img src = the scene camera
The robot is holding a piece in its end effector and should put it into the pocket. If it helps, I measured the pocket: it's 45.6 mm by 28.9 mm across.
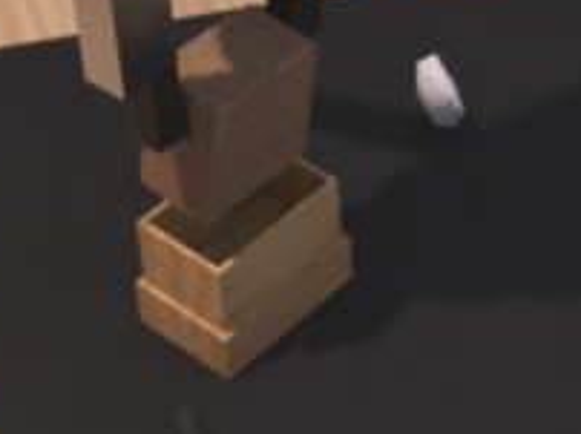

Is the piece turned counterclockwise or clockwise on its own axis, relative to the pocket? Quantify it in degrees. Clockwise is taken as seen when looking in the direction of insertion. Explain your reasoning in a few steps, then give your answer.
Across its lower end, its midline runs from (194, 149) to (254, 189)
Matched to the pocket, that would run from (195, 148) to (253, 190)
So it's rolled about 2° counterclockwise
Answer: Counterclockwise, 2 degrees
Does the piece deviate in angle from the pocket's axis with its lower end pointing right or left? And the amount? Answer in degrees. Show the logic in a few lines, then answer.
Lower end at (224, 169)
30 mm back along its center line: (230, 93)
If it were straight, that would be at (216, 91)
The difference has a component of 13.8 px right
At about 3.66 px/mm, that's 13.8 / 3.66 = 3.8 mm
Its rear end leans asin(3.8 / 30) = 7° that way, so its lower end points left
Answer: Left, 7 degrees
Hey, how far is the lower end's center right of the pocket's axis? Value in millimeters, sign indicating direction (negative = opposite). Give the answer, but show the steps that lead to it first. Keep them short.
Lower end at (224, 169), pocket at (238, 200)
Gap along the axis ≈ 9.8 mm
Pushed straight in, it lands at (226, 193)
Its miss has a component of 11.5 px left
Scale that way ≈ 3.5 px/mm
Offset = 11.5 / 3.5 = 3.3 mm
Answer: -3.3
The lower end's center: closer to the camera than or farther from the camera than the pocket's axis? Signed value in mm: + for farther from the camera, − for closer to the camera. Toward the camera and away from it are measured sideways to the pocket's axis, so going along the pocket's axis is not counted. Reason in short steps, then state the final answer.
Lower end at (224, 169), pocket at (238, 200)
Gap along the axis ≈ 9.8 mm
Pushed straight in, it lands at (226, 193)
Its miss has a component of 8.5 px farther from the camera
Scale that way ≈ 2.4 px/mm
Offset = 8.5 / 2.4 = 3.5 mm
Answer: 3.5
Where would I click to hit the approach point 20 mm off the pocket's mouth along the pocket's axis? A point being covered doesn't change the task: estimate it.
(233, 150)
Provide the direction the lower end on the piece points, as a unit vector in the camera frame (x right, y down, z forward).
[-0.18, 0.73, 0.66]
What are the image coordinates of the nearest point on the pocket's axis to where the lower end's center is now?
(236, 176)
